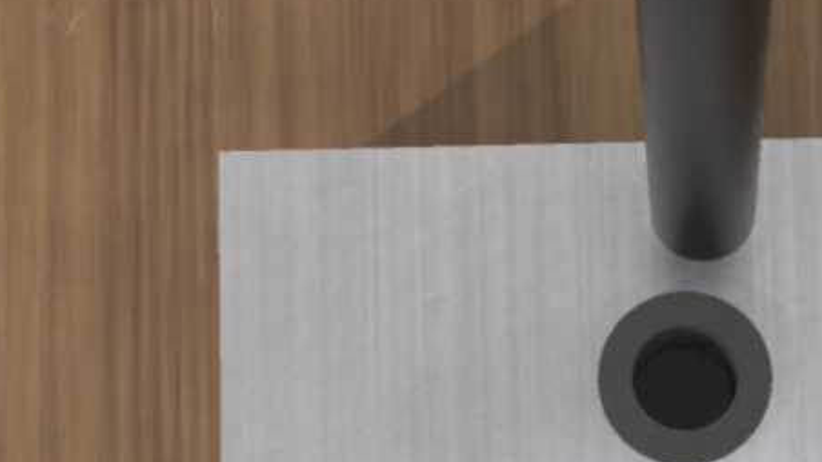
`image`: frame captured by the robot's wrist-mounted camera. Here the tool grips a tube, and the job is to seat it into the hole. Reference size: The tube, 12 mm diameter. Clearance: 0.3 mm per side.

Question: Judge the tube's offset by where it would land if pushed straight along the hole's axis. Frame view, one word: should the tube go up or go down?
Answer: down
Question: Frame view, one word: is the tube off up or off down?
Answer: up
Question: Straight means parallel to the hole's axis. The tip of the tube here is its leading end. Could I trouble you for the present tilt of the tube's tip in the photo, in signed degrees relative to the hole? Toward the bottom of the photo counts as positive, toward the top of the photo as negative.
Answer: +10.6°
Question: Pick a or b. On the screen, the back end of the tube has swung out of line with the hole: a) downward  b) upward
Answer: b
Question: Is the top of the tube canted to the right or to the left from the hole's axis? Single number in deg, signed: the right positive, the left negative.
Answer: -1.4
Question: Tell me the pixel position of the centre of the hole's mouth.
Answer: [685, 377]
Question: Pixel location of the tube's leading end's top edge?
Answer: [702, 162]
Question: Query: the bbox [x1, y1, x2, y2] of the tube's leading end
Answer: [650, 162, 755, 261]
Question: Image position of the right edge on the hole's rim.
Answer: [738, 377]
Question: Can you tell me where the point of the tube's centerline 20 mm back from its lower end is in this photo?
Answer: [703, 135]
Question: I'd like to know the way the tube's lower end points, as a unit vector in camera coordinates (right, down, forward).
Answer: [0.00, 0.26, 0.97]
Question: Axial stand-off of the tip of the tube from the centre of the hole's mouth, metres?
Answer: Unclear when looking along the axis: about 0.0000 to 0.0210 m. A side view would help.
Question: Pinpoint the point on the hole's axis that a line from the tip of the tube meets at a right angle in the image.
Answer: [686, 366]
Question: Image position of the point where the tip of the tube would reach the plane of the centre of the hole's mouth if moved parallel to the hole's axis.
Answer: [700, 230]
